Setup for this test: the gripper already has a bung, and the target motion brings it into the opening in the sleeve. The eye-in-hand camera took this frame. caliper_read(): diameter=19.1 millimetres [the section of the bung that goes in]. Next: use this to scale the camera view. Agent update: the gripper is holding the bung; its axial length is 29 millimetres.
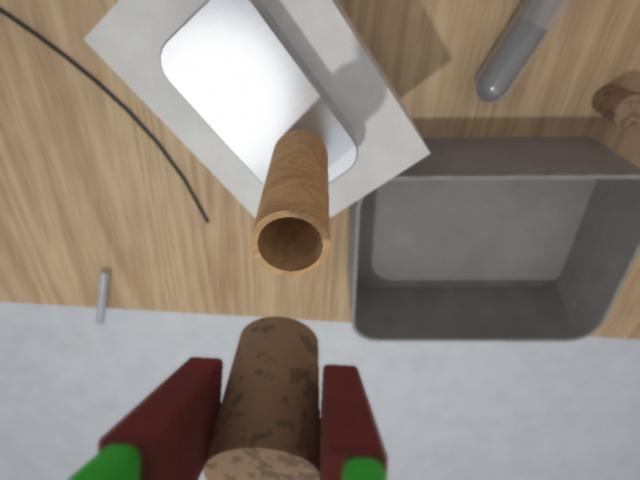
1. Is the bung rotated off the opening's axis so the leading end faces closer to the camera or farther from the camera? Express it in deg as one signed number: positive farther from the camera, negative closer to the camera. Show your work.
If it were straight, the bung would be seen about 47° from end-on
It's seen about 52° from end-on
Its tail end leans 52 - 47 = 5° farther from the camera, so its leading end points closer to the camera
So: -5
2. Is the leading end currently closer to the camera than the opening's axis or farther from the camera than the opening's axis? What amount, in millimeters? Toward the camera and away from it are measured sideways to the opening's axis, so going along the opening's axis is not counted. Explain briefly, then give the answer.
Leading end at (279, 343), opening at (290, 245)
Gap along the axis ≈ 39.5 mm
Pushed straight in, it lands at (290, 245)
Its miss has a component of 0.1 px closer to the camera
Scale that way ≈ 2.75 px/mm
Offset = 0.1 / 2.75 = 0.0 mm
So: 0.0 mm
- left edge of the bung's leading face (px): (239, 338)
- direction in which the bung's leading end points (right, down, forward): [0.03, -0.62, 0.78]
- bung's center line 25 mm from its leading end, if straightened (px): (267, 448)
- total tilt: 5 degrees
